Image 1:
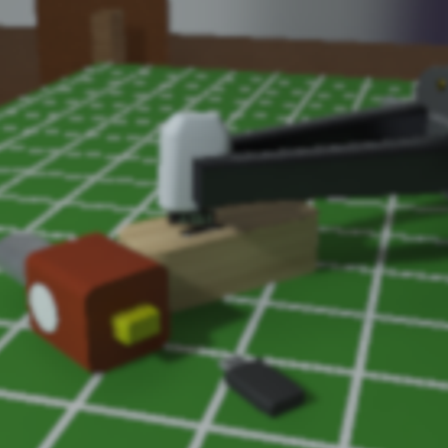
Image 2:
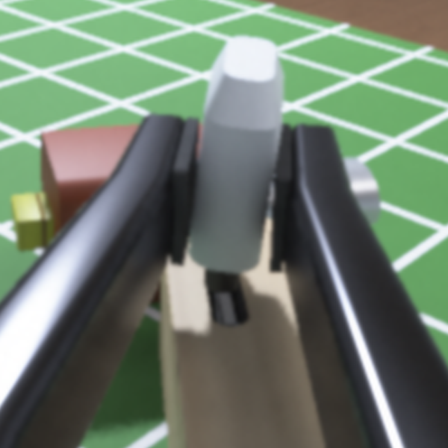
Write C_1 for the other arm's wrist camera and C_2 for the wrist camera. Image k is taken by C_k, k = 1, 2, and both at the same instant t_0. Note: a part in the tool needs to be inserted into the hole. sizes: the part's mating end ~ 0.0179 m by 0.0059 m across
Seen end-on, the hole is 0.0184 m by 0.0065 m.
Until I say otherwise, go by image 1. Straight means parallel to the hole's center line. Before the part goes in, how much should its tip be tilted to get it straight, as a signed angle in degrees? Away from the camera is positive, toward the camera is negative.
+6°

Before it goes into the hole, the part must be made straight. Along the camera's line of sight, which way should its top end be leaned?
Toward the camera

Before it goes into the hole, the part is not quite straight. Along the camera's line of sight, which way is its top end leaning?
Away from the camera

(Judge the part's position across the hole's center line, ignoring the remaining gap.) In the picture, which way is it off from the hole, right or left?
left

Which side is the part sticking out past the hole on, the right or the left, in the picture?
left

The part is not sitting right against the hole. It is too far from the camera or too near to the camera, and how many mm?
Too near to the camera, by 2 mm.

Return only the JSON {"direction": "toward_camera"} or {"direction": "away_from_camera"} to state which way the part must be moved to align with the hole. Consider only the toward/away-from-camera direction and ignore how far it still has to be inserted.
{"direction": "away_from_camera"}

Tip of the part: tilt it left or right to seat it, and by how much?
Right by 4°
